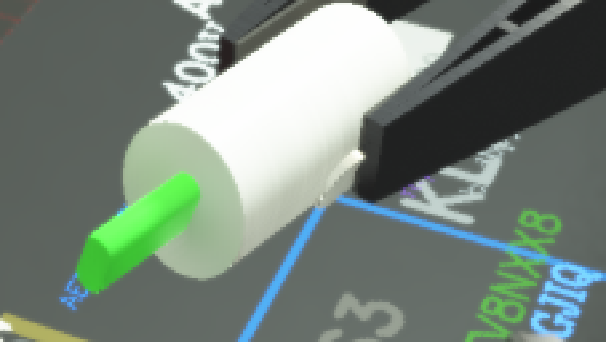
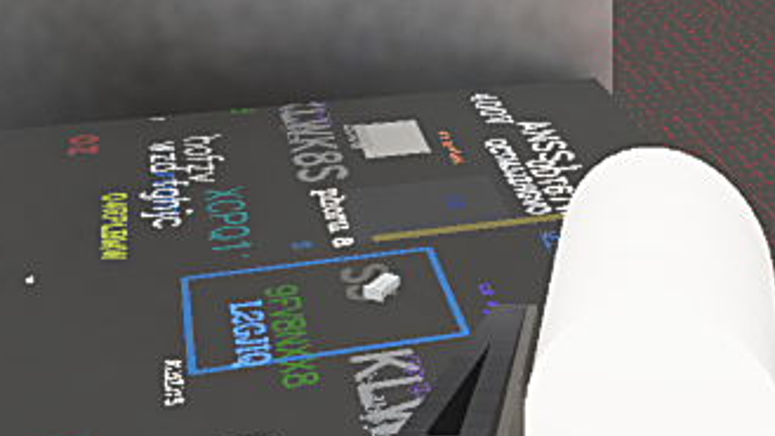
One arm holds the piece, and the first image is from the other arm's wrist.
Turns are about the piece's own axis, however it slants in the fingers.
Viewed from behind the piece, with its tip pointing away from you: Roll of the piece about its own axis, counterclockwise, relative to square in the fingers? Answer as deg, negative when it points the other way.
19
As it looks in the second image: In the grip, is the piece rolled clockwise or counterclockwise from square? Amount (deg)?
Counterclockwise, 19 degrees
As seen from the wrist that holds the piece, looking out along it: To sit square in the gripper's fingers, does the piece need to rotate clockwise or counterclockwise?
Clockwise
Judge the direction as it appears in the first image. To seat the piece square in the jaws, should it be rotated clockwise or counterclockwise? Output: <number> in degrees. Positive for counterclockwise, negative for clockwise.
19
